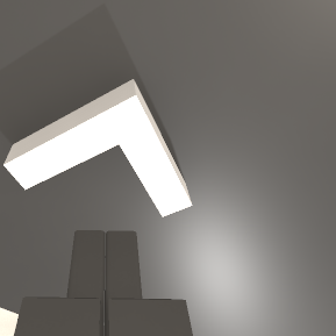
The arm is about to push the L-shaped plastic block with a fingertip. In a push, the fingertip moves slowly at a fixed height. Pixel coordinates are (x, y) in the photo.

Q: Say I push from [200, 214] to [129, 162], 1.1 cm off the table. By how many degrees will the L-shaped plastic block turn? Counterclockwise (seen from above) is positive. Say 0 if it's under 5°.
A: 0

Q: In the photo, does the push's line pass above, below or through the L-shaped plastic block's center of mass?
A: Through it

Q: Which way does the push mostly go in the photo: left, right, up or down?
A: left
